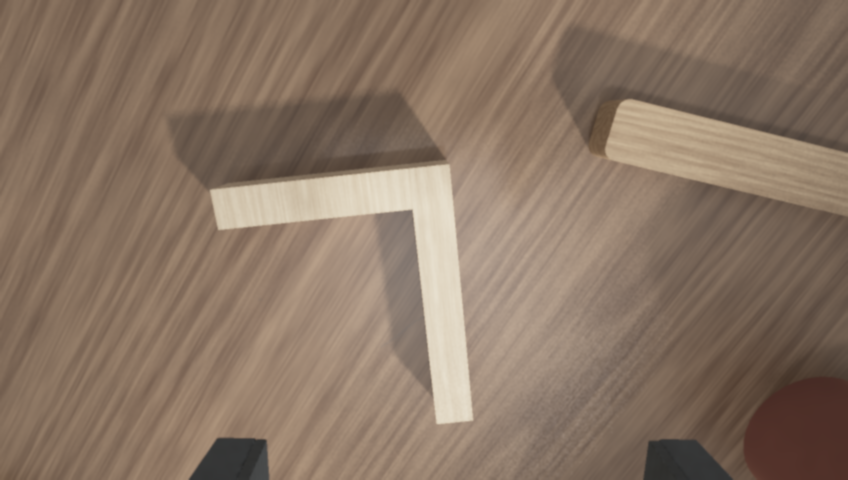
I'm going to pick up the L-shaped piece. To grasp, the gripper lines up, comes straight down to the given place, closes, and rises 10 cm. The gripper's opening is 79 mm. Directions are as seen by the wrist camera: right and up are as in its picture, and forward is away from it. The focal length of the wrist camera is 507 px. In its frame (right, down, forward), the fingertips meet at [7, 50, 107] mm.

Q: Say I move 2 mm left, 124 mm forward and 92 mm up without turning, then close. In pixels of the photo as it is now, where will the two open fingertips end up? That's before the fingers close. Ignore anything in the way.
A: [348, 147] and [521, 149]

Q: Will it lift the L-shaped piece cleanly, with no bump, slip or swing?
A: No.
